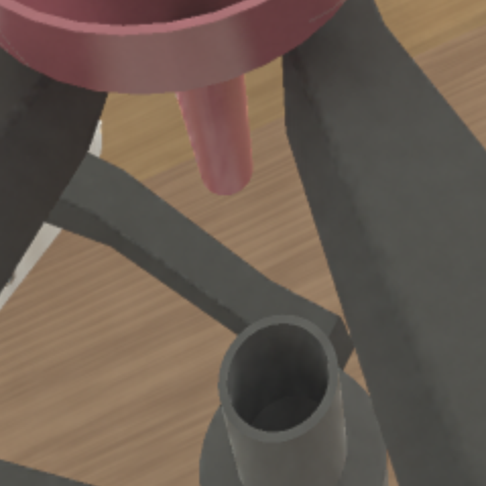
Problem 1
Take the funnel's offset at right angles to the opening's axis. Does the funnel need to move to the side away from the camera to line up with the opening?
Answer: Yes

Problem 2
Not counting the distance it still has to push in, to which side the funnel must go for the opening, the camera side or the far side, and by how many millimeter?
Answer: To the far side, 0.8 mm.

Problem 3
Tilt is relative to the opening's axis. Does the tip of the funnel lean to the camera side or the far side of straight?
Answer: It leans to the far side, by 12°.

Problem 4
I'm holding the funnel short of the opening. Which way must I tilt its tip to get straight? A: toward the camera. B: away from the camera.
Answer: A

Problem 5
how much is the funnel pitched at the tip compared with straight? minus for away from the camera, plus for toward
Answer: -12°

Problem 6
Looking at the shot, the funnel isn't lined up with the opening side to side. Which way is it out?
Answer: Left

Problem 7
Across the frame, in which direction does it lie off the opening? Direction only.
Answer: left

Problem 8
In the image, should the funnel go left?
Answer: No
